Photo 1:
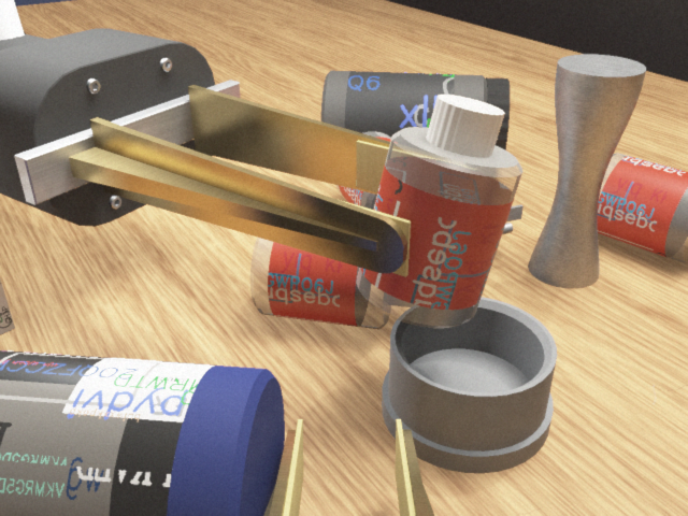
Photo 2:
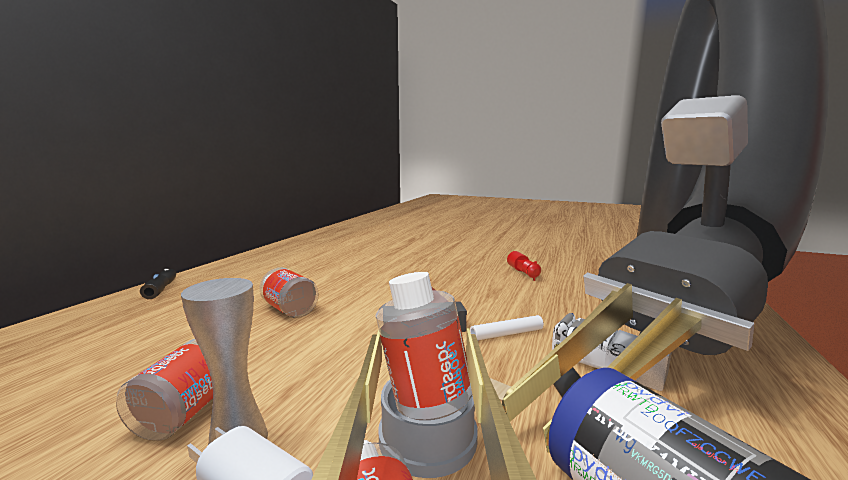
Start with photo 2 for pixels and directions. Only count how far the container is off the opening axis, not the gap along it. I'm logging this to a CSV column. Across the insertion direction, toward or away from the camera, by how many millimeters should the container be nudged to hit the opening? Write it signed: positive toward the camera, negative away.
-19

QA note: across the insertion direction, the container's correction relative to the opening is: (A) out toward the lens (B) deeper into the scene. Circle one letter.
B

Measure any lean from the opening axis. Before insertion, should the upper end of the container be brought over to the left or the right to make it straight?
right

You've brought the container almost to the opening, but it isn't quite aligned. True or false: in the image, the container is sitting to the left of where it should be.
False

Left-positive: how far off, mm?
-4 mm

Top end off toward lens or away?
away
